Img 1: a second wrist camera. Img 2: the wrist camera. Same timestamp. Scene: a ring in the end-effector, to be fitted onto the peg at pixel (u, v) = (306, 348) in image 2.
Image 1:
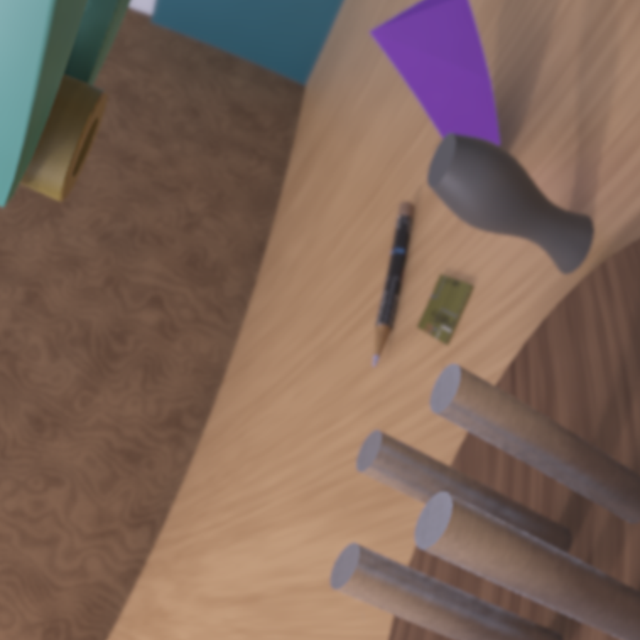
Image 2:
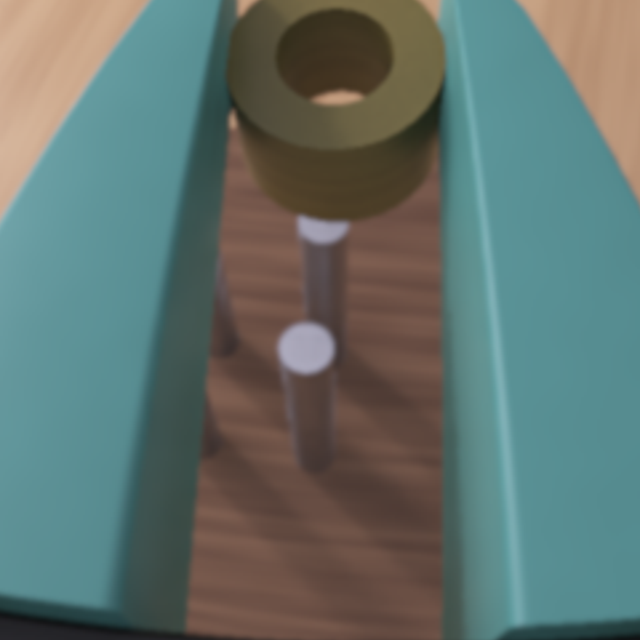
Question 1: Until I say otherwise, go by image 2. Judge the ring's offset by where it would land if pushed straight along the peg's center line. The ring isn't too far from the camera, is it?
No, it isn't.
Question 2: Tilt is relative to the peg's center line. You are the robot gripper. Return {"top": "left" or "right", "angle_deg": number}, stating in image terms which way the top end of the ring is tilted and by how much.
{"top": "left", "angle_deg": 2}
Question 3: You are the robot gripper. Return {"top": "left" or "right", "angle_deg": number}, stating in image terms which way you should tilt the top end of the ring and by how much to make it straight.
{"top": "right", "angle_deg": 2}
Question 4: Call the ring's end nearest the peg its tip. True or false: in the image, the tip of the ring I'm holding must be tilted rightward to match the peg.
False
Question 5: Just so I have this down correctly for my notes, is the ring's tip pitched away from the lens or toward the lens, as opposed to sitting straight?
Away
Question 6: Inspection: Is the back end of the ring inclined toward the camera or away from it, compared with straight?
The back end is inclined 3° toward the camera.
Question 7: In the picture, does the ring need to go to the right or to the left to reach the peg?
It needs to go to the left.
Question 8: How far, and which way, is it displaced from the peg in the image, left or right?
4.7 mm right
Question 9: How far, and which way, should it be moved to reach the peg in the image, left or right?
4.7 mm left
